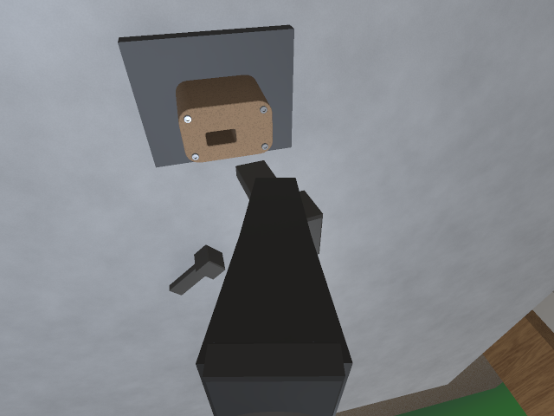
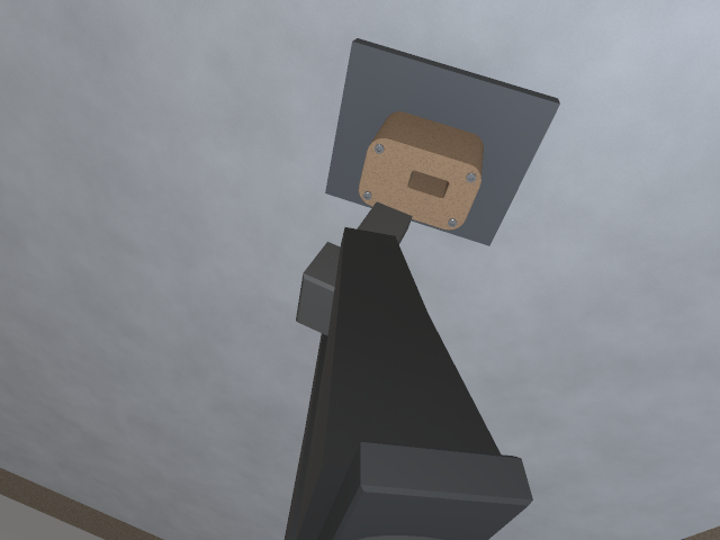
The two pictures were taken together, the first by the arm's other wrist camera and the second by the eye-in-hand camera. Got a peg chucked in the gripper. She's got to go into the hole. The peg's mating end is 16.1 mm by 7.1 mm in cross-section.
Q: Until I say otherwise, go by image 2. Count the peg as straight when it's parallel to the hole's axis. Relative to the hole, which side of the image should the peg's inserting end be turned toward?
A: Left
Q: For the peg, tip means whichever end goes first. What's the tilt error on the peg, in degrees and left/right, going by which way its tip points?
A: 6.5° right
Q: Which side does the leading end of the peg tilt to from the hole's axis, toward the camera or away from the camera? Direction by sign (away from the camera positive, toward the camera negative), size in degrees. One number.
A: -3.8
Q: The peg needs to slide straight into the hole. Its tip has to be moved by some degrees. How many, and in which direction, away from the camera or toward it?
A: 3.8 degrees, away from the camera.
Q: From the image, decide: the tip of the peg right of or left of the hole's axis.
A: left
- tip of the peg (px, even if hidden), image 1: [250, 168]
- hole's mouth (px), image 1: [221, 137]
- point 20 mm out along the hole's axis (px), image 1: [226, 155]
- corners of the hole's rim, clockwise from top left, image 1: [205, 132], [235, 128], [237, 142], [207, 146]
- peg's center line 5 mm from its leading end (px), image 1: [253, 172]
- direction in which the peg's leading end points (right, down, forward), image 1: [-0.37, -0.58, 0.72]
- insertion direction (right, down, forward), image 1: [-0.26, -0.65, 0.71]
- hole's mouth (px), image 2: [427, 185]
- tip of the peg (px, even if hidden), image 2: [392, 214]
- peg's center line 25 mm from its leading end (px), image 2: [371, 248]
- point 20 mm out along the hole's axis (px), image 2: [422, 204]
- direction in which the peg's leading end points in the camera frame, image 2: [0.36, -0.59, 0.72]
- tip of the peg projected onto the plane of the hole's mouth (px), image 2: [406, 178]
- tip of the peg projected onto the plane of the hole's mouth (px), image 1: [238, 135]
